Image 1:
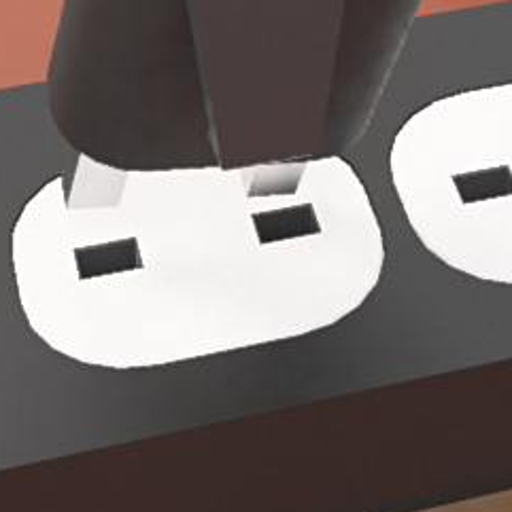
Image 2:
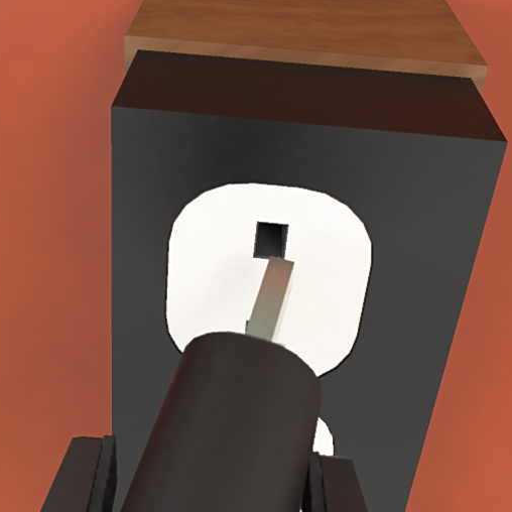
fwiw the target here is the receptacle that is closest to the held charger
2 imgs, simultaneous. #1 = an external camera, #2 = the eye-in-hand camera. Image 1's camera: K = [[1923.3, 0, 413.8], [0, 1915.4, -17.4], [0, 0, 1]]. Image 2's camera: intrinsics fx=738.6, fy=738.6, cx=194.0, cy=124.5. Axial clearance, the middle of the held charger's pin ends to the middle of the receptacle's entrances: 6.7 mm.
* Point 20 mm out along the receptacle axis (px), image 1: (189, 119)
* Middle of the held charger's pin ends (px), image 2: (278, 311)
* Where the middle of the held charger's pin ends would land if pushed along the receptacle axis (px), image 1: (182, 230)
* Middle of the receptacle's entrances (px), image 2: (264, 291)
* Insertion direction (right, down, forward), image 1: [-0.02, 0.78, 0.62]
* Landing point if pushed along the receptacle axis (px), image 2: (278, 286)
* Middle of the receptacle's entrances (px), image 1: (198, 240)
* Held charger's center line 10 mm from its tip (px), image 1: (195, 141)
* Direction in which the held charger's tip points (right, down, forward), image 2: [0.31, -0.60, 0.73]

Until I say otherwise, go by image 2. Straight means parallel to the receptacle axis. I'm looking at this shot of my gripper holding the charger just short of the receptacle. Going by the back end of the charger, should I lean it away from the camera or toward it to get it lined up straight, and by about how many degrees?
Toward the camera, 11°

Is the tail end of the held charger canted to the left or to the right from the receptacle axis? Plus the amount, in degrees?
Left, 13 deg

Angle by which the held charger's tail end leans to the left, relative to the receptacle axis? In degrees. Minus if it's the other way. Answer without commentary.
13

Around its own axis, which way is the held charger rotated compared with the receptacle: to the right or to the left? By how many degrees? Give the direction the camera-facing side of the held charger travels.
Left, 1 deg
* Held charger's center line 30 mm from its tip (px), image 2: (228, 480)

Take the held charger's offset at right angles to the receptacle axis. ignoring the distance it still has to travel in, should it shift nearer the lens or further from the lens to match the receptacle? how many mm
further from the lens, 1.3 mm

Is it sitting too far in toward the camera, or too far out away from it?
Too far in toward the camera
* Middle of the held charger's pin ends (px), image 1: (179, 190)
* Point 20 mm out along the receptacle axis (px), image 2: (262, 375)

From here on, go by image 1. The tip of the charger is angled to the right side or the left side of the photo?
It is angled to the left side.

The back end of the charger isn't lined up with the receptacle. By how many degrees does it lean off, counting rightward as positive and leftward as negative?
+14°

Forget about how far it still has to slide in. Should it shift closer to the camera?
Yes

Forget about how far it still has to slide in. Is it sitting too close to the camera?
No
